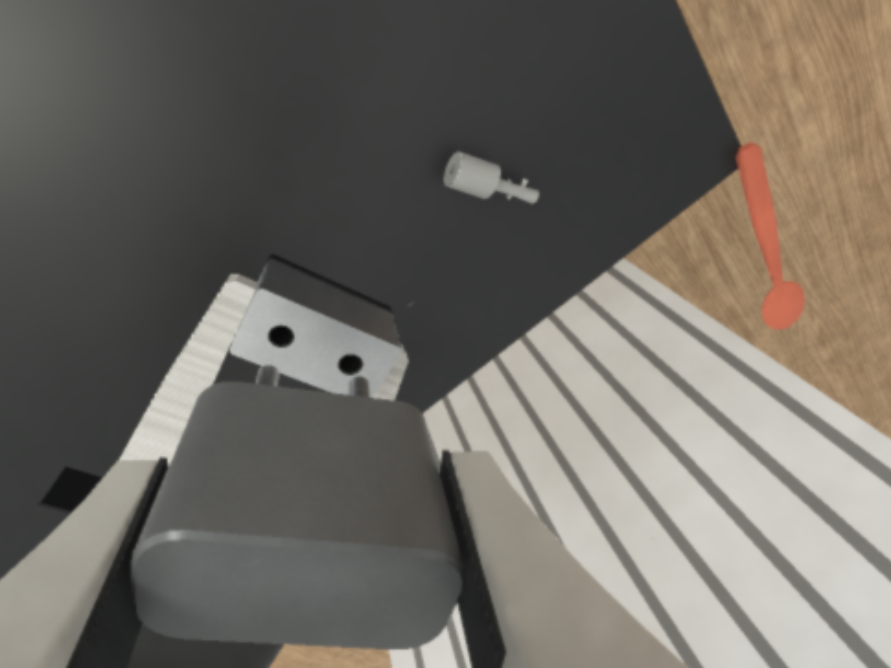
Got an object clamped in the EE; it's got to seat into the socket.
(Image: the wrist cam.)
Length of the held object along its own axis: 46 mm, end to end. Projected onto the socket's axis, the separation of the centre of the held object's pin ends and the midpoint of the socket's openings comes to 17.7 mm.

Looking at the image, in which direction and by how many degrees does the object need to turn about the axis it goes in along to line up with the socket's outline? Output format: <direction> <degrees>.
clockwise 17

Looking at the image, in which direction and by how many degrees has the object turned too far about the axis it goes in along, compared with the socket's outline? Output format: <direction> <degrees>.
counterclockwise 17

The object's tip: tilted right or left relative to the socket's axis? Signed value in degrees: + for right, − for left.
0

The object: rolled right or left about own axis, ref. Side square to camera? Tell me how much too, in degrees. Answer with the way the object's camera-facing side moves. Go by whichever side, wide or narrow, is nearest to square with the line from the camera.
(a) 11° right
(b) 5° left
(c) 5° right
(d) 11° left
c

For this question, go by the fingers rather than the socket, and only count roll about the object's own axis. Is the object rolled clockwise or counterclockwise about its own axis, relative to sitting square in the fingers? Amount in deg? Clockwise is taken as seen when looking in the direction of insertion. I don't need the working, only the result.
clockwise, 10°

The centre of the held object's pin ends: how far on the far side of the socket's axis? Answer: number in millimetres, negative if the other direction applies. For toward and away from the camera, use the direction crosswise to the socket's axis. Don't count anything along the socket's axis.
-5
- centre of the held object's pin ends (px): [314, 377]
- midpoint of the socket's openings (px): [316, 350]
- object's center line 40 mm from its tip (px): [303, 555]
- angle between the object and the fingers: 1°
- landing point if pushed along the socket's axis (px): [317, 334]
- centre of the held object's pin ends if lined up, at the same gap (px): [313, 395]
